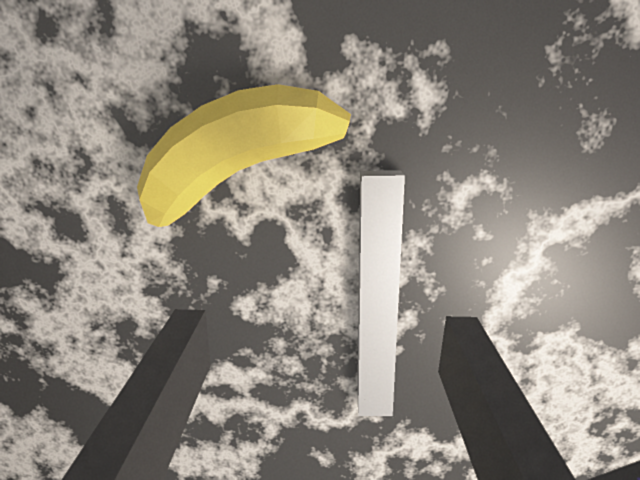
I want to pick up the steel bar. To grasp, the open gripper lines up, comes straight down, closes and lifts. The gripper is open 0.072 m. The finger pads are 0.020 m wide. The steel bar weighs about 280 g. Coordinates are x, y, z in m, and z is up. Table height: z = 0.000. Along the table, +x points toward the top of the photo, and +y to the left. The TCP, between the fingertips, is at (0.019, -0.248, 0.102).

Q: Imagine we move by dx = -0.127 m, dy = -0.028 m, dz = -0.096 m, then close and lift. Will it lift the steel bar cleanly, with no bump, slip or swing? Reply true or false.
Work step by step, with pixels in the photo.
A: Open fingertips: (313, 422) and (428, 426)
Their height above the table: 0.006 m
Way in: clear.
Between the pads: nothing. They close 0.002 m to the side of it.
Answer: false
